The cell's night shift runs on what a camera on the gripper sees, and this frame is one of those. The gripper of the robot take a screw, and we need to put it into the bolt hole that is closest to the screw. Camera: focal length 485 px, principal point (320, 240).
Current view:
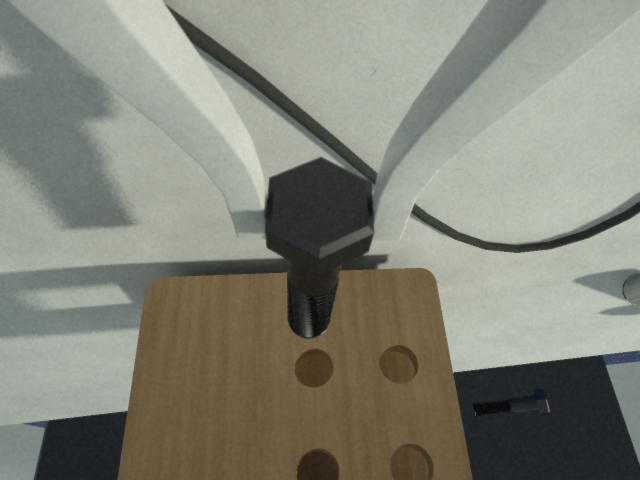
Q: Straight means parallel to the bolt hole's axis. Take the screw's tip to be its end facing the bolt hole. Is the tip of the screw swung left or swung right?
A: It's swung left.
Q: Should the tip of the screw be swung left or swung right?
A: It should be swung right.
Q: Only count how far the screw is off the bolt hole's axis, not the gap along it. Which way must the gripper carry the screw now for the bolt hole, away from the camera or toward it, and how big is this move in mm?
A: Toward the camera, 6 mm.
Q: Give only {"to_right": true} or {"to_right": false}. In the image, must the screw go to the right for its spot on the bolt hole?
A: {"to_right": true}
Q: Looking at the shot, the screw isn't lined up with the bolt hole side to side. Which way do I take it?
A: Right
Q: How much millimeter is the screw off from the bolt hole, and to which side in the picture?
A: 1 mm to the left
